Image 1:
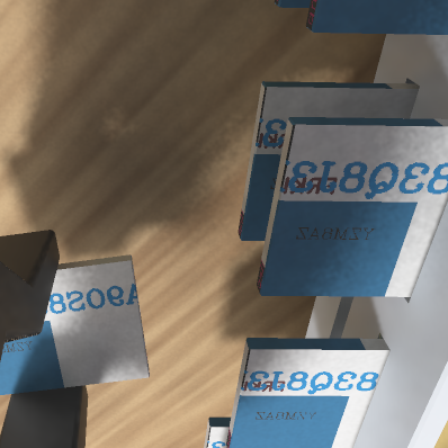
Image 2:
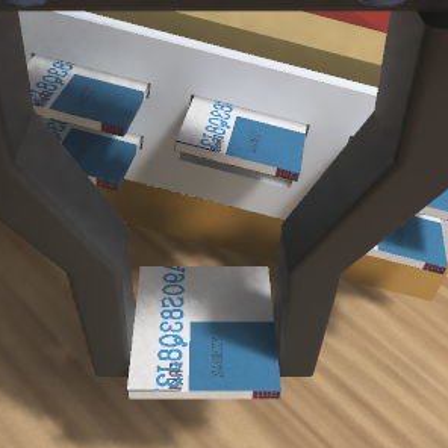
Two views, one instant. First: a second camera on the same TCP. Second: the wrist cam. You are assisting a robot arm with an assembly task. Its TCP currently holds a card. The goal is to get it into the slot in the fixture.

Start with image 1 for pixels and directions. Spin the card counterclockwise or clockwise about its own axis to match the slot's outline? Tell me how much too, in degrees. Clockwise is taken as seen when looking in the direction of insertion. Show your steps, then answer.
Across its leading end, its midline runs from [131, 257] to [149, 373]
Matched to the slot, that would run from [132, 264] to [148, 364]
So it's rolled about 11° counterclockwise
Answer: 11° clockwise

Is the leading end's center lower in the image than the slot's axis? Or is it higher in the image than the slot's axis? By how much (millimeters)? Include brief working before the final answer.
Leading end at [141, 317], slot at [334, 341]
Gap along the axis ≈ 33.0 mm
Pushed straight in, it lands at [326, 319]
Its miss has a component of 22.0 px toward the top of the picture
Scale that way ≈ 6.01 px/mm
Offset = 22.0 / 6.01 = 3.7 mm
Answer: 3.7 mm higher

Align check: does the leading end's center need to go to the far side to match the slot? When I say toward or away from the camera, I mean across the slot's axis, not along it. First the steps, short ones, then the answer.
Image 1: leading end at [141, 317], slot at [334, 341]
Image 2: leading end at [204, 270], slot at [236, 167]
Let g be the gap along the axis, d the offset away from image 1's camera, and s the offset downward in image 1
s ≈ -3.7 mm
In image 1 it looks 31.3 mm out along the axis: 0.92 g + 0.38 d + 0.01 s = 31.3
In image 2 it looks -0.9 mm across the axis (right is positive): 0.72 d + 0.69 s = -0.9
Solving: g = 33.1 mm, d = 2.3 mm
Answer: no

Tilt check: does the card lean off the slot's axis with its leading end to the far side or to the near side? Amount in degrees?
6° to the near side

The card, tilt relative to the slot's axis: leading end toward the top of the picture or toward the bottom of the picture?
up

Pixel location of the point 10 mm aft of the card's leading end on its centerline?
[85, 324]

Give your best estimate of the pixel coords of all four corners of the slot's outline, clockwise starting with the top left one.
[347, 277], [355, 291], [322, 398], [315, 382]

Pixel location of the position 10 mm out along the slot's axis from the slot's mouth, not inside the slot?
[276, 340]

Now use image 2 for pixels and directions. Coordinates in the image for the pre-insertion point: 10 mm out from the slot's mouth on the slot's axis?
[230, 190]

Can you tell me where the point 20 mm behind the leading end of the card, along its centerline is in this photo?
[204, 342]

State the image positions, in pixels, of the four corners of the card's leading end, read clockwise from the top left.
[140, 265], [268, 265], [267, 274], [141, 274]

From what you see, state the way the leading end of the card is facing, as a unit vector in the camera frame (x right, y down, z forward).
[0.00, -0.70, 0.71]

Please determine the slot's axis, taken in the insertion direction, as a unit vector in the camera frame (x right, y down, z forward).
[0.16, -0.68, 0.71]

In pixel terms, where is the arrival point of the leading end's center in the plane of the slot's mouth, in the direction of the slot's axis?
[228, 182]

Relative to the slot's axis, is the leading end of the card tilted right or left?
left

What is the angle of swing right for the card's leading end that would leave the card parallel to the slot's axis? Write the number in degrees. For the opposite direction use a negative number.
+9
